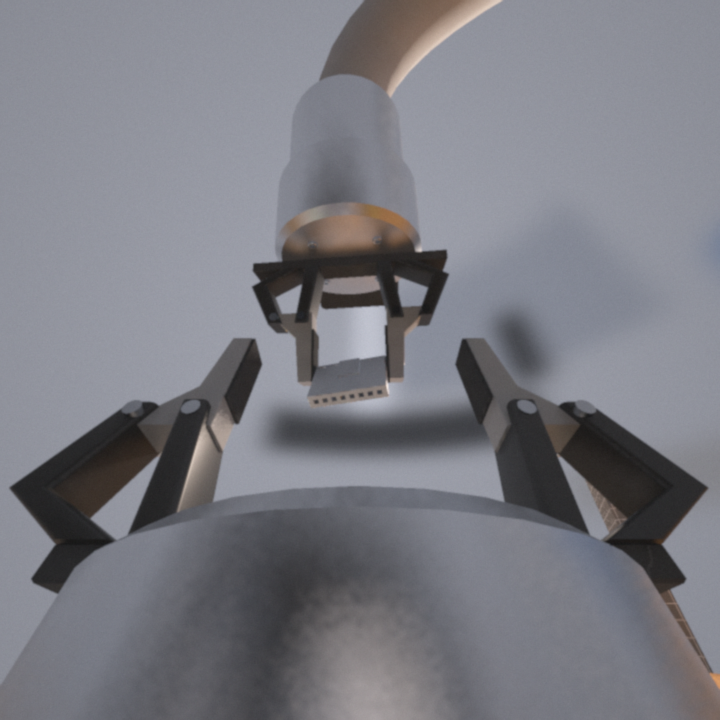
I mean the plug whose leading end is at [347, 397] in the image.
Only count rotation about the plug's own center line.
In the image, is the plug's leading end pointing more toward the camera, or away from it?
toward
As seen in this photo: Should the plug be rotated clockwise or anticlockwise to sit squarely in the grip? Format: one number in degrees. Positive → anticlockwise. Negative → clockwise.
-8
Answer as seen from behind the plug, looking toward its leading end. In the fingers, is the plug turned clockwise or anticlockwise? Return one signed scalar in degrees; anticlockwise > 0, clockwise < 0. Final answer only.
-8
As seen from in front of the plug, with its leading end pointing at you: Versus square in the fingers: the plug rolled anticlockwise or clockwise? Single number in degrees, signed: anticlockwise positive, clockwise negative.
+8
